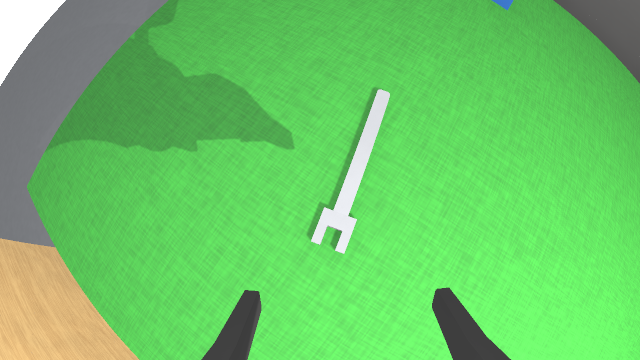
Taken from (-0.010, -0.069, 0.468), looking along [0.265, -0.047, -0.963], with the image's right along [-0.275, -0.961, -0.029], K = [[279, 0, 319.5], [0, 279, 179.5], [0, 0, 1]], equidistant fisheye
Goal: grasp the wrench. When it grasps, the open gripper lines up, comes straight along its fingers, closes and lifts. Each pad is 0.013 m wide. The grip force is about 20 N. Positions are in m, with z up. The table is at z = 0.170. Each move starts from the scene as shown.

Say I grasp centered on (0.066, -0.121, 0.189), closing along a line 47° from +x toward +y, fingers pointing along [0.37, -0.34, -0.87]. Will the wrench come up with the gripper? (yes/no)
no

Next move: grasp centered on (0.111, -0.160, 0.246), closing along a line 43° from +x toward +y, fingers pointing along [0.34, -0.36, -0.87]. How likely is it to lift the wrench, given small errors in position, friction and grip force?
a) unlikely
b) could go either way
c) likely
a

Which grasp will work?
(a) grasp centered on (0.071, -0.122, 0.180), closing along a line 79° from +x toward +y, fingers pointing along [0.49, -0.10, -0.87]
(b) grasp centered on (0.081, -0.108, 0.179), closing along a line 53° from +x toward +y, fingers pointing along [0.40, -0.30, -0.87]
(b)

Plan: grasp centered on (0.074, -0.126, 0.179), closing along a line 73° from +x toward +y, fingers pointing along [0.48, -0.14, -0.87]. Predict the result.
It slips out of the fingers as they lift.

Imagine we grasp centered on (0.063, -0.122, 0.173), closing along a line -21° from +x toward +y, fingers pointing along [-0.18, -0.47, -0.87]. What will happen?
A finger hits the wrench on the way in.

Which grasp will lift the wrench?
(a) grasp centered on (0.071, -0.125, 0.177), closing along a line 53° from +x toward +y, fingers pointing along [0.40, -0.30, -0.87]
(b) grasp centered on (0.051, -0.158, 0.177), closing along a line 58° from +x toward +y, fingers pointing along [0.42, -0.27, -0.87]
(a)

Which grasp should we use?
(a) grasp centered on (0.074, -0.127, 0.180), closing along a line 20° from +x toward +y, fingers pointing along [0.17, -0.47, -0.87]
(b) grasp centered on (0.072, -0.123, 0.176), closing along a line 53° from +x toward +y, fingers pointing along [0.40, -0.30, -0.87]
(b)
